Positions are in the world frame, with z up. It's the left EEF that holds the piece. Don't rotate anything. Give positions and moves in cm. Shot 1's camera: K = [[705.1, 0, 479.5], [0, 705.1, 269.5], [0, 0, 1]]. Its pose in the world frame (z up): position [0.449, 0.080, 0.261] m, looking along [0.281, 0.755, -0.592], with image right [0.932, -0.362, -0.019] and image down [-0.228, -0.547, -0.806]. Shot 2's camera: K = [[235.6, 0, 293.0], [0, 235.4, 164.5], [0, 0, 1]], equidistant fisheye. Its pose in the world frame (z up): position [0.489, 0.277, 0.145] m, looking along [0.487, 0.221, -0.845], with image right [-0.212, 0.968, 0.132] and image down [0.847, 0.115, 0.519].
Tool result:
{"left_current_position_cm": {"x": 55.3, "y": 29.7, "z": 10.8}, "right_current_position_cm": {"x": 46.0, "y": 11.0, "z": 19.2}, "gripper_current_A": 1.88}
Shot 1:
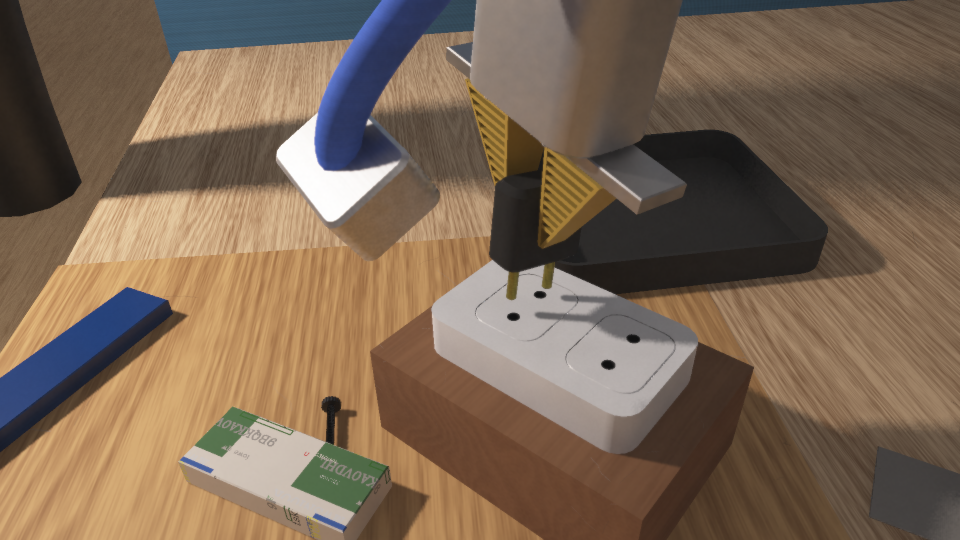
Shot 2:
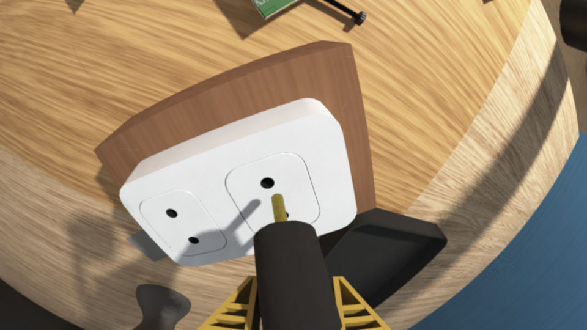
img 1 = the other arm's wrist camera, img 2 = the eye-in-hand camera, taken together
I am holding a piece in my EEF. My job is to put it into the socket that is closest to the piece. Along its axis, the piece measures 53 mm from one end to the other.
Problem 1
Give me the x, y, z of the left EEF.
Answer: {"x": 55.3, "y": 29.7, "z": 10.8}
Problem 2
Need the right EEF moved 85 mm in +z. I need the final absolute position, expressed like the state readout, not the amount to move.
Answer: {"x": 46.0, "y": 11.0, "z": 27.7}
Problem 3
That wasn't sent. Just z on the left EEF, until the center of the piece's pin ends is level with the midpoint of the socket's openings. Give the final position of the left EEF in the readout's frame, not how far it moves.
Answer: {"x": 55.3, "y": 29.7, "z": 10.2}
